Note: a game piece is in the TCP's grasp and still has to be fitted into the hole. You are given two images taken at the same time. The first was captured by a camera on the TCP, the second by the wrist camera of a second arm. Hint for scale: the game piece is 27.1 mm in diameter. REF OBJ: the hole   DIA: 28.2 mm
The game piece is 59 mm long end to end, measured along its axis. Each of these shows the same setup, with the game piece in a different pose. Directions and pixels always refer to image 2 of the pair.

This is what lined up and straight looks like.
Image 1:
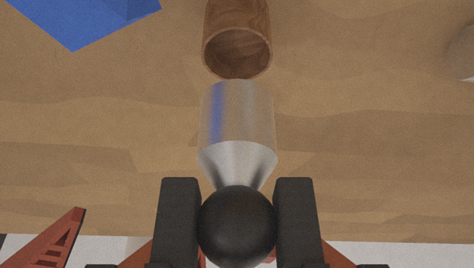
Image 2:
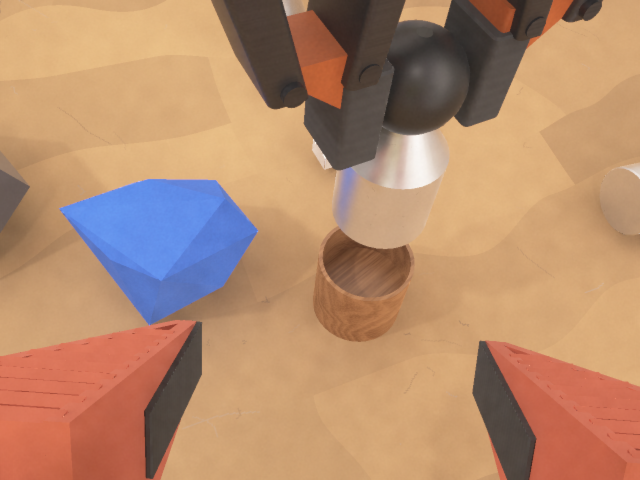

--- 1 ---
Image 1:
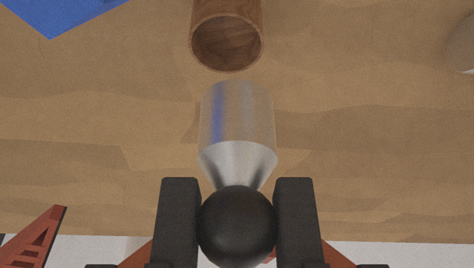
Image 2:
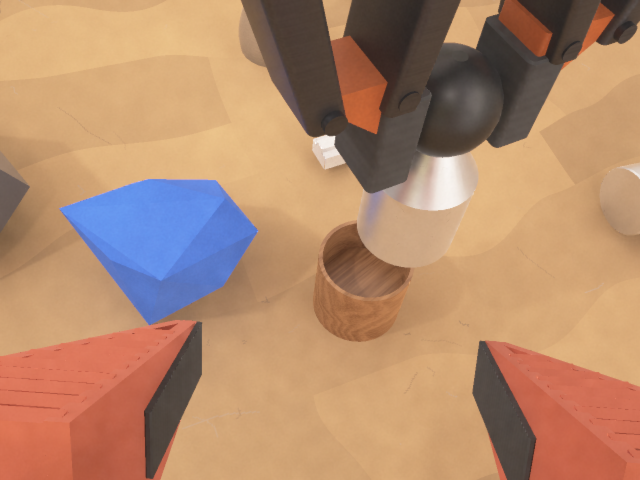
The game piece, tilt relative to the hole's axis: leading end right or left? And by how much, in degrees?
0.0°
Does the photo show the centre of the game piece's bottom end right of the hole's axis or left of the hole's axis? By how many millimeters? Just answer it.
8.1 mm right
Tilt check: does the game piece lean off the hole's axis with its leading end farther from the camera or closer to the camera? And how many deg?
0.0°
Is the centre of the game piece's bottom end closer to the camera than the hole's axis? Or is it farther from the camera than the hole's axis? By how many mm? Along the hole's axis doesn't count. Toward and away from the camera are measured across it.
2.3 mm closer
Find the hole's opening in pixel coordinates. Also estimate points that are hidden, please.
(366, 258)
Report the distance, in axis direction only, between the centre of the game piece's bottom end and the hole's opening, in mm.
23.6

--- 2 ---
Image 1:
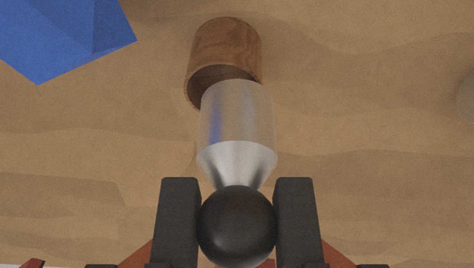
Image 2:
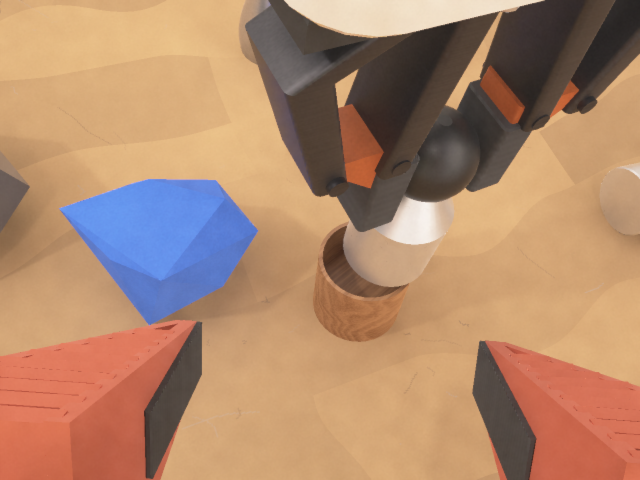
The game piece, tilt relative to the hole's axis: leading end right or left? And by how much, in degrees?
4.6° left
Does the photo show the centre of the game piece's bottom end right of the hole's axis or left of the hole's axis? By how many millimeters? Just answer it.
4.8 mm right
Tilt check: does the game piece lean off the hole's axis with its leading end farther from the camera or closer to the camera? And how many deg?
2.2° farther
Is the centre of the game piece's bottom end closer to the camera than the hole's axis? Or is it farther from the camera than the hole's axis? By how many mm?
2.8 mm farther
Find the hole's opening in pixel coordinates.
(366, 258)
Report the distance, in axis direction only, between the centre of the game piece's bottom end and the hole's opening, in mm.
3.9

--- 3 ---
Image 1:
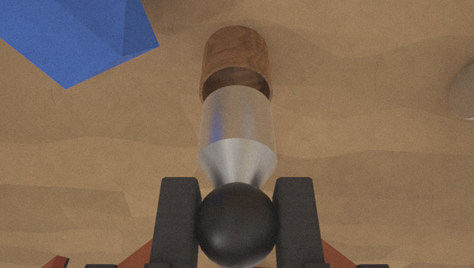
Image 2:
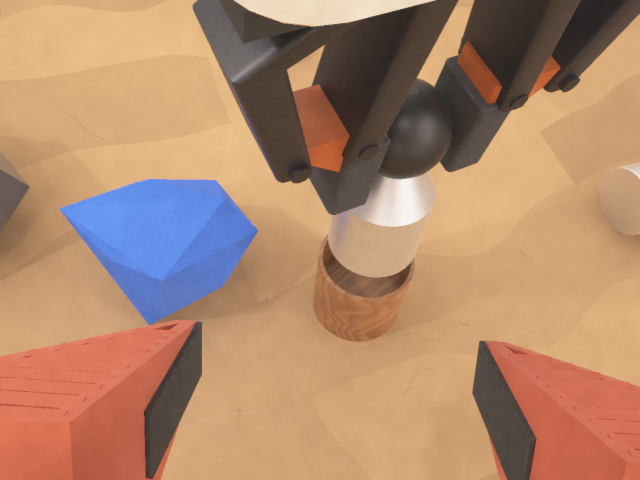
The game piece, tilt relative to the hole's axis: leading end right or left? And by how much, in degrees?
0.1° left
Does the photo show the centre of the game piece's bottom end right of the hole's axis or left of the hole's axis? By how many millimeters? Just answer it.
0.2 mm right
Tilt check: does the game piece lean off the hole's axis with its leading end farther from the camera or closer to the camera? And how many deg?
0.1° closer
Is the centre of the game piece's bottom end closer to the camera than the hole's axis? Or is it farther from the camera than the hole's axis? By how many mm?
0.3 mm farther
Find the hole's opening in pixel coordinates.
(366, 258)
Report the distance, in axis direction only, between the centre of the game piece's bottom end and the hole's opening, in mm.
10.1

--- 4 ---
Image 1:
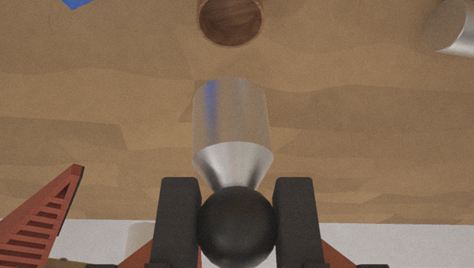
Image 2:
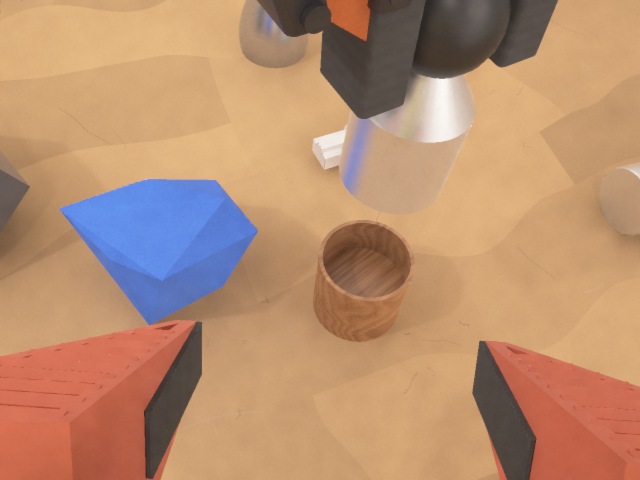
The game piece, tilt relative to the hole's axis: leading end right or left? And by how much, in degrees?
2.7° left
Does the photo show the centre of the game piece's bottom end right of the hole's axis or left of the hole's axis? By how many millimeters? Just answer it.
0.5 mm right
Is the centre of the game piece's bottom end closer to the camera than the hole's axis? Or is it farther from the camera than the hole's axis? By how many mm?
2.0 mm closer
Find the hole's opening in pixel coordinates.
(366, 258)
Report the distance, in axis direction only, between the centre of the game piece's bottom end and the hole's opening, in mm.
43.7
